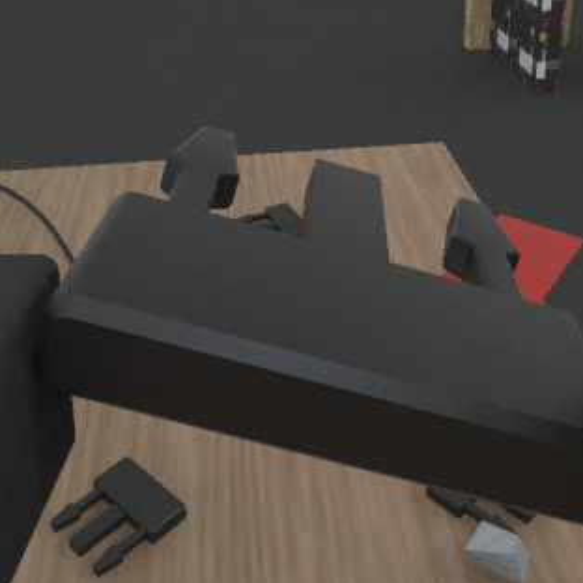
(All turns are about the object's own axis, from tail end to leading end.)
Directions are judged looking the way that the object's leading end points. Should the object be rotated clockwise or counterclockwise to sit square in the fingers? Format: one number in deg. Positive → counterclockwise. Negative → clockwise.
17

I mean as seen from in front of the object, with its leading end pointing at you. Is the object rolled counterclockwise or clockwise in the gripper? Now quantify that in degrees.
counterclockwise, 17 degrees

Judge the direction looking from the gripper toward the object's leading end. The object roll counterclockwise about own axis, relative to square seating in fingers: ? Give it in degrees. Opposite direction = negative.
-17

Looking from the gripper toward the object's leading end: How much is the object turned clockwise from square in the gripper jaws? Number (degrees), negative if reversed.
17

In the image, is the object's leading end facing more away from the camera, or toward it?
away
